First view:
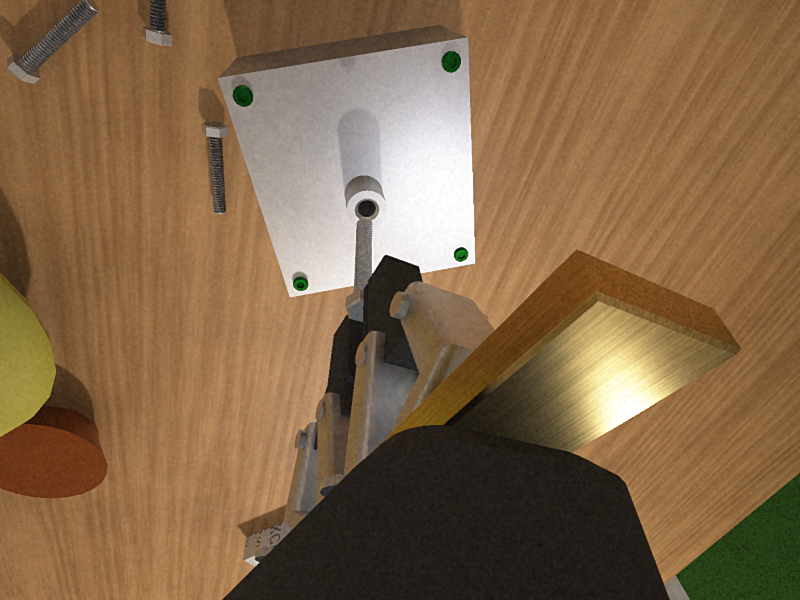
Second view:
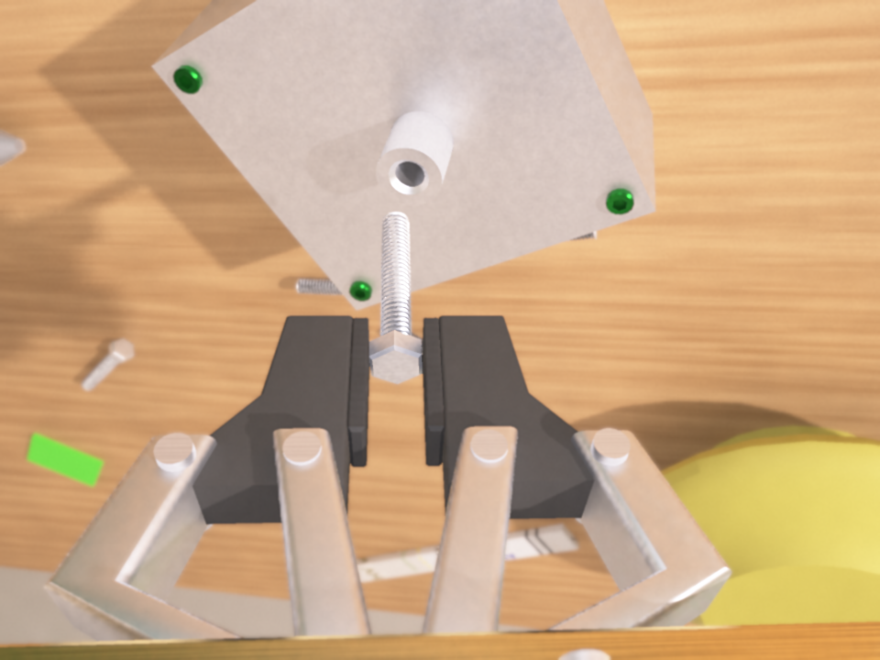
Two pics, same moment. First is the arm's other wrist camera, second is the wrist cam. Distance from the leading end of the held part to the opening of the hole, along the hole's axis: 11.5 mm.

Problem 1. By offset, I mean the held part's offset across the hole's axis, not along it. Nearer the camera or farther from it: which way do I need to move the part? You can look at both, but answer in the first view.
Farther from it.

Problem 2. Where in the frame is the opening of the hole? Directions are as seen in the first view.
(367, 210)

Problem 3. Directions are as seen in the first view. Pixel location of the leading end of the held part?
(364, 224)

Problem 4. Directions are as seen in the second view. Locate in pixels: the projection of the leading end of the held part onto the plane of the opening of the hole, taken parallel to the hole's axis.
(408, 185)

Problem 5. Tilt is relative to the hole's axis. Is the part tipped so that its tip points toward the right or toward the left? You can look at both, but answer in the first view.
Its tip points toward the right.

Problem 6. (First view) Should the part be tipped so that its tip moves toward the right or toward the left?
Its tip should move toward the left.

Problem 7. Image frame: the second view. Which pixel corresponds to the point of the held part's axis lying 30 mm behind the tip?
(395, 344)

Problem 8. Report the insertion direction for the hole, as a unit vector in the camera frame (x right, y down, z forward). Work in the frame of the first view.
[-0.14, -0.58, 0.81]

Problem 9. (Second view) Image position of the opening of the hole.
(408, 177)

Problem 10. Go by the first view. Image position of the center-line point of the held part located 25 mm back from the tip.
(363, 284)

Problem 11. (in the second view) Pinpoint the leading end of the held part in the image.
(395, 221)

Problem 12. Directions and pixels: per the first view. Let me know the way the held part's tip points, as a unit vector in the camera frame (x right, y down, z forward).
[-0.04, -0.73, 0.69]

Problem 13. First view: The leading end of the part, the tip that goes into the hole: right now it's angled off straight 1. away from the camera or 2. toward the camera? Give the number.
2

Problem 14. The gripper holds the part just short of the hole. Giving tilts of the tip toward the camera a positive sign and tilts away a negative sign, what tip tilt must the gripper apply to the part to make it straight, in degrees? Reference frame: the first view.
-10°

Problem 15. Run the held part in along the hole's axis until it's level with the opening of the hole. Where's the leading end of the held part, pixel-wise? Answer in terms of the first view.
(361, 207)

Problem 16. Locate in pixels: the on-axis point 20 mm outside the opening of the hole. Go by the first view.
(373, 240)

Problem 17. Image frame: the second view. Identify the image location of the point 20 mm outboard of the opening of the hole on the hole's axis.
(385, 243)

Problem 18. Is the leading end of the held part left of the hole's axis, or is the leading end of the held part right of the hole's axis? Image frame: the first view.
left

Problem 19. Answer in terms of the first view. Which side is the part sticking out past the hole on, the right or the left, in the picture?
left
